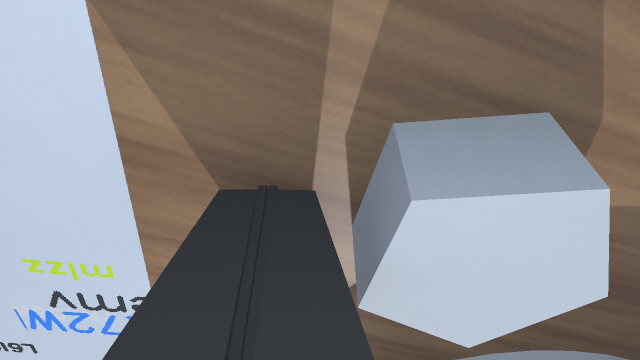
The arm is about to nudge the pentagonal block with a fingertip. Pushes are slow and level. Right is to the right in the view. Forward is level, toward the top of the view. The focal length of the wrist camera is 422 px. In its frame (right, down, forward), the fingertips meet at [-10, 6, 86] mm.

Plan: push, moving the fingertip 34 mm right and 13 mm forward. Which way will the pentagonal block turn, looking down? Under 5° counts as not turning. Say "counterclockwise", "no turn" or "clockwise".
clockwise

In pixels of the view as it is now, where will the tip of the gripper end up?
[452, 159]

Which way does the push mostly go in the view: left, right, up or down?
right

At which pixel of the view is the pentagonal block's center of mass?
[471, 232]
